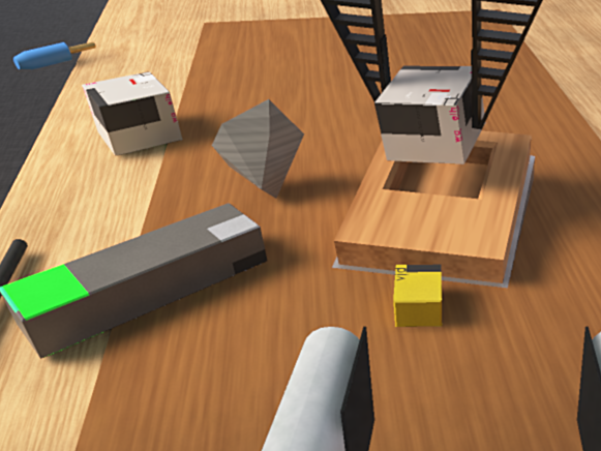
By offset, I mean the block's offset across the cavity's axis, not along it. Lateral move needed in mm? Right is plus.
1 mm

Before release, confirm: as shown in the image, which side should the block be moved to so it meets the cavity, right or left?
Right

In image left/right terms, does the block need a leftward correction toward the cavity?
No

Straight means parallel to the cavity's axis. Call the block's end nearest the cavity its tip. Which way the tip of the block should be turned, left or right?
It should be turned to the left.

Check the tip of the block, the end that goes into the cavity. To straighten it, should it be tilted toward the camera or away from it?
Away from it

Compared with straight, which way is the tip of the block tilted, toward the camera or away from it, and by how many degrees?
Toward the camera, 4.5°

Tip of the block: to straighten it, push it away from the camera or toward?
Away

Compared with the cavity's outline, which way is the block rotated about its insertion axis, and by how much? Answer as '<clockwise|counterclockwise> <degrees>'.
clockwise 5.2

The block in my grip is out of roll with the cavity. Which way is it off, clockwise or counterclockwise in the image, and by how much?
Clockwise, by 5.2°.

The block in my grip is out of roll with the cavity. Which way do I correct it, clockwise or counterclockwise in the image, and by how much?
Counterclockwise, by 5.2°.
